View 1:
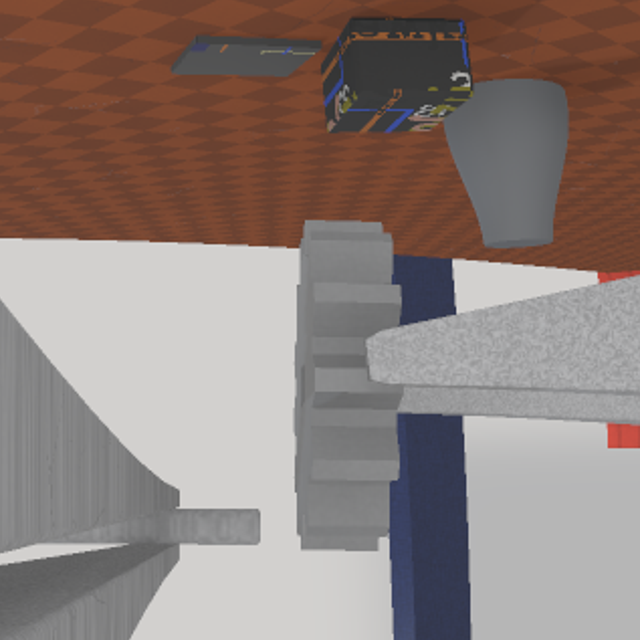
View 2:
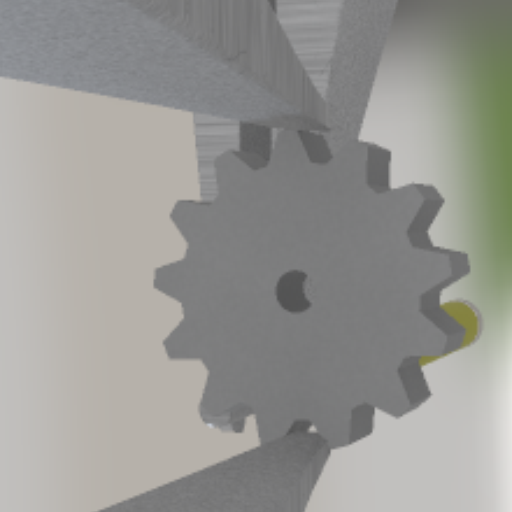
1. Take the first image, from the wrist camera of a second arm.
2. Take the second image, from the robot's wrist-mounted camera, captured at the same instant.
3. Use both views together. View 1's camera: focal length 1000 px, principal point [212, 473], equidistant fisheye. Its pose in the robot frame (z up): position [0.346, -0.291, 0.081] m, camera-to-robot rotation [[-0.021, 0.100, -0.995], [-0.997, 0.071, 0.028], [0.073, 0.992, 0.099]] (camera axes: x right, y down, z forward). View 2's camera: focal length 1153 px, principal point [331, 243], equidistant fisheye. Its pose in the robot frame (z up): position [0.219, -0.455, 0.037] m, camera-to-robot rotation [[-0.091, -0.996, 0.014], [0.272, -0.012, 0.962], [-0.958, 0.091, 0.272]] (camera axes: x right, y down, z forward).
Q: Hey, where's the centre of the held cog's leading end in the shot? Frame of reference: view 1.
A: [302, 385]
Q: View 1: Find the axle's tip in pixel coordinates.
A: [259, 526]
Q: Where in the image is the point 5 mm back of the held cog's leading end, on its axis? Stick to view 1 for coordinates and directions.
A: [340, 385]
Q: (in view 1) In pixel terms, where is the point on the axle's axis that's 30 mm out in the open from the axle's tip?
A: [457, 525]
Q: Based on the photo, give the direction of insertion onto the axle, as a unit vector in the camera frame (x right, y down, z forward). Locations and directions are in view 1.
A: [-1.00, 0.00, 0.02]
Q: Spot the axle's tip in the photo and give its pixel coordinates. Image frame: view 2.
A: [213, 410]
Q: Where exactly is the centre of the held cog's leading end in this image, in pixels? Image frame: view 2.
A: [322, 288]
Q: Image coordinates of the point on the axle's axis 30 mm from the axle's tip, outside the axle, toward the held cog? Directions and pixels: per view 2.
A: [112, 444]
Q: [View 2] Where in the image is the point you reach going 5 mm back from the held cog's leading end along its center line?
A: [309, 289]
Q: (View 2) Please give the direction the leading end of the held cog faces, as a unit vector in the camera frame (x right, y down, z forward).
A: [0.35, -0.01, 0.94]
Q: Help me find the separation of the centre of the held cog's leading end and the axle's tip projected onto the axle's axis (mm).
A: 5.1 mm
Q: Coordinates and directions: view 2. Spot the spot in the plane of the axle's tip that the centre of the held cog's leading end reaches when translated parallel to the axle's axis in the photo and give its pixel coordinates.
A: [334, 286]
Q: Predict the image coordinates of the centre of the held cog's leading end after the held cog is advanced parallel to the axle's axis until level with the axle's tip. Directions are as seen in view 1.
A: [263, 385]
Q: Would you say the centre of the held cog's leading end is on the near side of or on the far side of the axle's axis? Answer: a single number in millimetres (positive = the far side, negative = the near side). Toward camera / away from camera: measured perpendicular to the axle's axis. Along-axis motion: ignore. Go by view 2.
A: -24.1
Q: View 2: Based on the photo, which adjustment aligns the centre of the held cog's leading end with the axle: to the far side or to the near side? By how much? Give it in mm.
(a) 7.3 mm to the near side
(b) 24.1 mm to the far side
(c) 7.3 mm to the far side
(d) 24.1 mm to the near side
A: b
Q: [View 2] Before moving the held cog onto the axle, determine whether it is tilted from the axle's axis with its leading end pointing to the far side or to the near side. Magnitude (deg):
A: near side, 1°
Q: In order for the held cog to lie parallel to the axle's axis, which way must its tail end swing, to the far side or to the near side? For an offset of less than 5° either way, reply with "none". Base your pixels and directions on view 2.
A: none
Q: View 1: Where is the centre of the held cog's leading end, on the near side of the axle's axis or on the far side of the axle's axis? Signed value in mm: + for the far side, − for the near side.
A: -19.2
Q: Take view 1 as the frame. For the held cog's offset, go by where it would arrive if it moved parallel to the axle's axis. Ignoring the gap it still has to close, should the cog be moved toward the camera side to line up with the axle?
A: No
